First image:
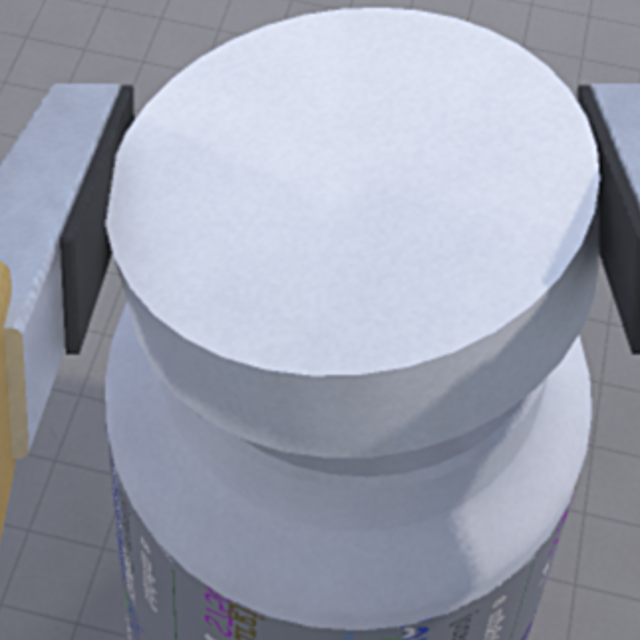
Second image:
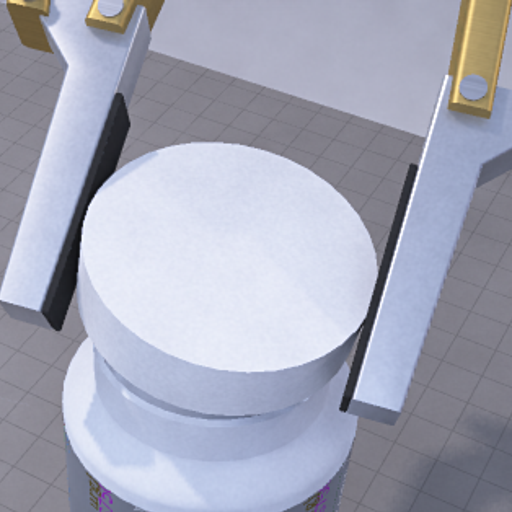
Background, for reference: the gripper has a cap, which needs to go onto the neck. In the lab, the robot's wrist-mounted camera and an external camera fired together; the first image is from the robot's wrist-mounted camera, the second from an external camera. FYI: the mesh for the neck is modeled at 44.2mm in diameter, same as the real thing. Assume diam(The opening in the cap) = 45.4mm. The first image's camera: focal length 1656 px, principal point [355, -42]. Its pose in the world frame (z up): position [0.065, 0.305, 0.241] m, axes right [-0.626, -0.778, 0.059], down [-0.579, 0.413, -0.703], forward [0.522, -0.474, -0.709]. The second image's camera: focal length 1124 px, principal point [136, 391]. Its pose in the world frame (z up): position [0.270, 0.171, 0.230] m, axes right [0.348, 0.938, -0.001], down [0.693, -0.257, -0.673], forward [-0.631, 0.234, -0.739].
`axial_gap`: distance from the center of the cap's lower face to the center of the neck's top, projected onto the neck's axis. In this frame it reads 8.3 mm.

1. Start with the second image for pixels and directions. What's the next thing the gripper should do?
Tilt the cap's top 7 degrees left and 8 degrees farther from the camera, pivoting on its leading end. Then slide it straight on.
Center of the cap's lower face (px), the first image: [362, 255]
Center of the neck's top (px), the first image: [358, 297]
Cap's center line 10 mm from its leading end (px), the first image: [352, 191]
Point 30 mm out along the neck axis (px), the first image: [376, 124]
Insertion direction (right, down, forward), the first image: [-0.06, 0.70, 0.71]
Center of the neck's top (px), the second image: [214, 331]
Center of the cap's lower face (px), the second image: [217, 297]
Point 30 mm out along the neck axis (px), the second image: [223, 199]
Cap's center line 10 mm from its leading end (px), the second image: [227, 260]
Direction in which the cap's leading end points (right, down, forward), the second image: [-0.11, 0.55, 0.83]
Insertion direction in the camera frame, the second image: [0.00, 0.67, 0.74]
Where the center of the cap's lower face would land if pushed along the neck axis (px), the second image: [215, 330]
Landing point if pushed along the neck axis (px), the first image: [357, 299]
